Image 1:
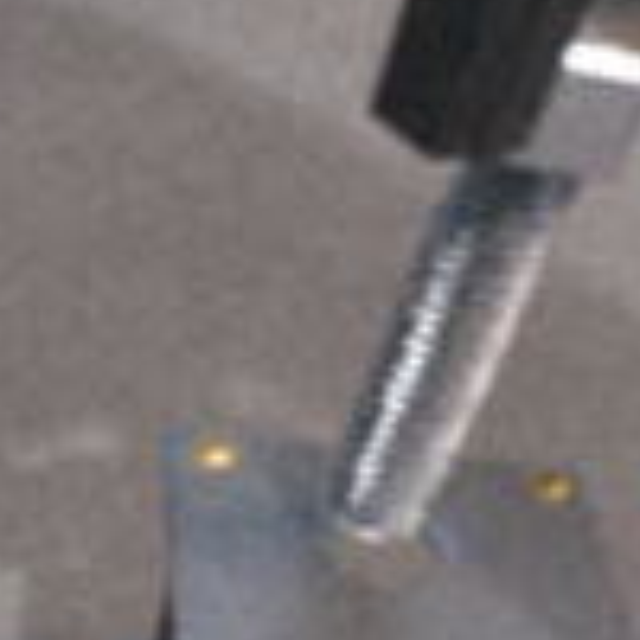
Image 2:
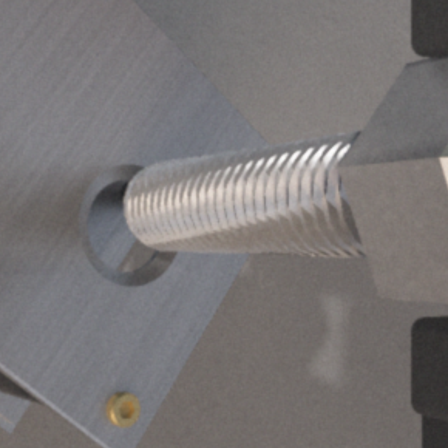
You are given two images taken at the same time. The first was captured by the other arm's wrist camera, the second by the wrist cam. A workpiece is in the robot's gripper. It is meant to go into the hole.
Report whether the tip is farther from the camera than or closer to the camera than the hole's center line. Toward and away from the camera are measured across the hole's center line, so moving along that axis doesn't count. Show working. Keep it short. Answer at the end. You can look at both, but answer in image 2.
Image 2: tip at [162, 206], hole at [132, 225]
Image 1: tip at [367, 507], hole at [388, 540]
Let g be the gap along the axis, d the offset away from image 2's camera, and s the offset downward in image 2
s ≈ -2.2 mm
In image 2 it looks 4.2 mm out along the axis: 0.54 g + 0.84 d + 0.01 s = 4.2
In image 1 it looks 3.0 mm out along the axis: 0.82 g + 0.3 d + 0.5 s = 3.0
Solving: g = 4.1 mm, d = 2.4 mm
Answer: Farther
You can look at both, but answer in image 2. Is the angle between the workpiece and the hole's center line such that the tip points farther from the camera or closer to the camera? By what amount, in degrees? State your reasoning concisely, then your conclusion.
Tip at [162, 206]
30 mm back along its center line: [294, 198]
If it were straight, that would be at [324, 190]
The difference has a component of 29.1 px closer to the camera
At about 7.15 px/mm, that's 29.1 / 7.15 = 4.1 mm
Its tail end leans asin(4.1 / 30) = 8° that way, so its tip points farther from the camera
Answer: Farther, 8°
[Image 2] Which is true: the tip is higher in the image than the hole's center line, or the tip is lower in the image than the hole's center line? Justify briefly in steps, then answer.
Tip at [162, 206], hole at [132, 225]
Gap along the axis ≈ 4.1 mm
Pushed straight in, it lands at [145, 208]
Its miss has a component of 16.2 px up in the image
Scale that way ≈ 7.3 px/mm
Offset = 16.2 / 7.3 = 2.2 mm
Answer: Higher
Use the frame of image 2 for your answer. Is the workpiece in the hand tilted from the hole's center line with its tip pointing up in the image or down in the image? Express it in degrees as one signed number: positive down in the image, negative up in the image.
-1
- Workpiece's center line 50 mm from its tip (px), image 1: [538, 130]
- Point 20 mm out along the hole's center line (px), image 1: [428, 396]
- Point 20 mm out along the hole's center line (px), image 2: [224, 219]
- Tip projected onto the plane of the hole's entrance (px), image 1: [360, 535]
